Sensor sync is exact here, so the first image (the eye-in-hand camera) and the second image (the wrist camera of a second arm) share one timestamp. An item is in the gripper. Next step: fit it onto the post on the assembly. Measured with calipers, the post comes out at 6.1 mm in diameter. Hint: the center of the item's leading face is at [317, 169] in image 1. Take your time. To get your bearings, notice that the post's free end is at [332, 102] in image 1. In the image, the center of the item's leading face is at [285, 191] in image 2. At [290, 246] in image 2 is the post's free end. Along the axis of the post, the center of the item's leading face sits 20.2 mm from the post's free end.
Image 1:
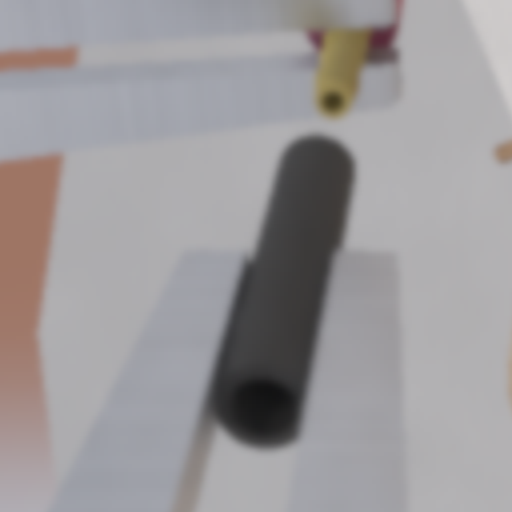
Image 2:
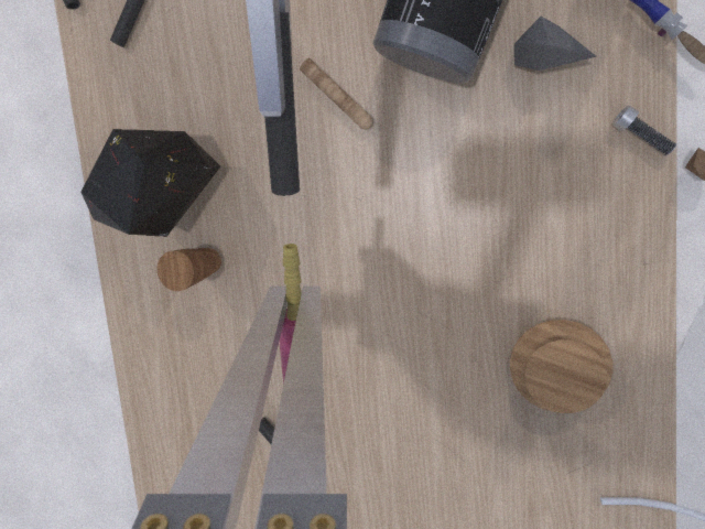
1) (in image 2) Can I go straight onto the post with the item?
Yes. It's lined up and straight, so slide it straight on.

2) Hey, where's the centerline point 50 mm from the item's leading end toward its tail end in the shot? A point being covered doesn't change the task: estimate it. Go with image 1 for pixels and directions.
[265, 397]

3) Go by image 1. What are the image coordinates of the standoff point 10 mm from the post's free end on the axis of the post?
[325, 134]

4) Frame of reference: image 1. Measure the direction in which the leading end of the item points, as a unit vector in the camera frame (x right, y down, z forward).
[0.02, -0.44, 0.90]

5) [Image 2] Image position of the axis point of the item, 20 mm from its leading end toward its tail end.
[281, 129]

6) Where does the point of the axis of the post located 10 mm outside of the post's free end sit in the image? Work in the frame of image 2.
[288, 219]

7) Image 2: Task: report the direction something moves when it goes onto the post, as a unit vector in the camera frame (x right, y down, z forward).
[0.01, 0.87, 0.48]

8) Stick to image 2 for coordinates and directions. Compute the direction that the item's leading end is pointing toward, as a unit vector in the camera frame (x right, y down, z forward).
[0.01, 0.87, 0.48]

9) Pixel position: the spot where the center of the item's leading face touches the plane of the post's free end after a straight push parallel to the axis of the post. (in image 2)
[290, 246]

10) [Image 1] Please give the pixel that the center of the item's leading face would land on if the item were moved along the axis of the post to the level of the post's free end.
[332, 102]
